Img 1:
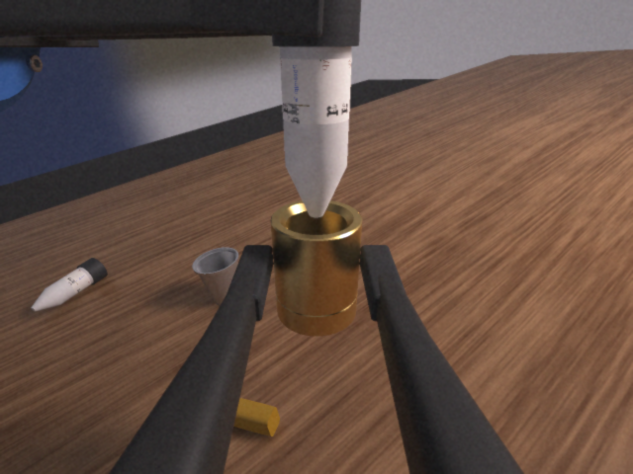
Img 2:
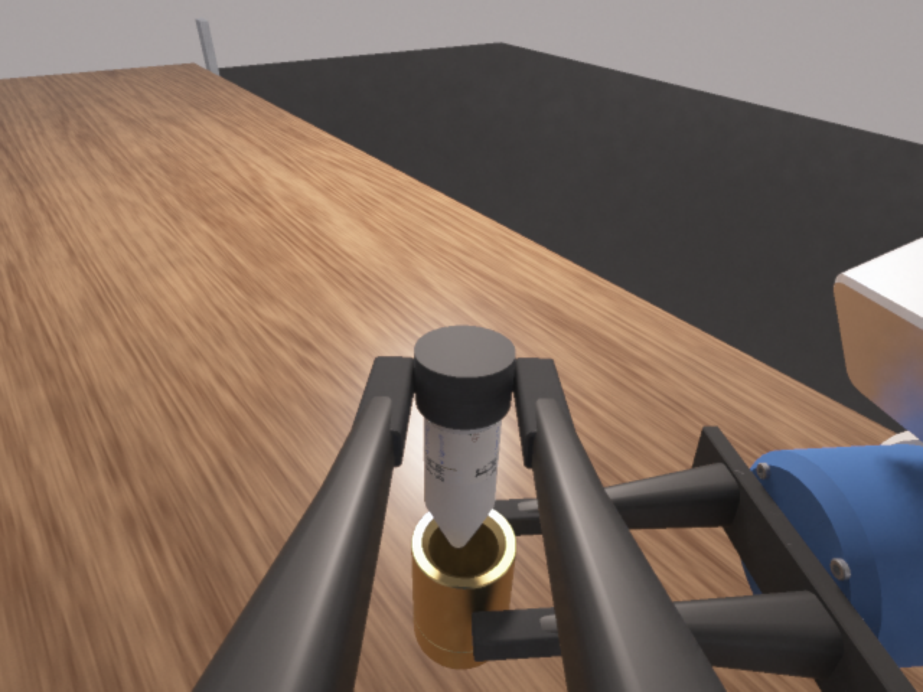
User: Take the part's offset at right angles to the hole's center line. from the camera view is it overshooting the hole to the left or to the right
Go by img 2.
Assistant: to the left
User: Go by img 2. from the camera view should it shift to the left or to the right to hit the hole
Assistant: to the right
